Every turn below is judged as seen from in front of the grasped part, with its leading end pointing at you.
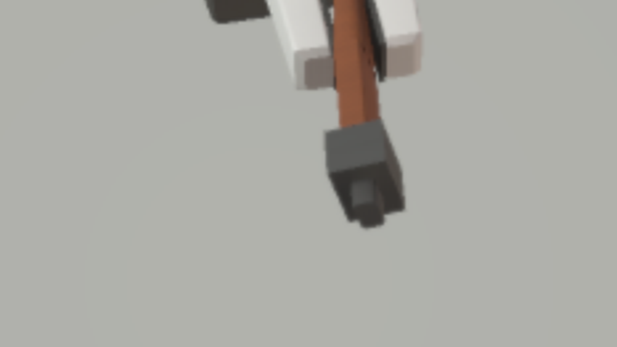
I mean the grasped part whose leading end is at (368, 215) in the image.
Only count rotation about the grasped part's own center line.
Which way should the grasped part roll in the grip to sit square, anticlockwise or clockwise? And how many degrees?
Clockwise, 15 degrees
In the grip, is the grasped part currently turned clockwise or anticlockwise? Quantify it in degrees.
Anticlockwise, 15 degrees
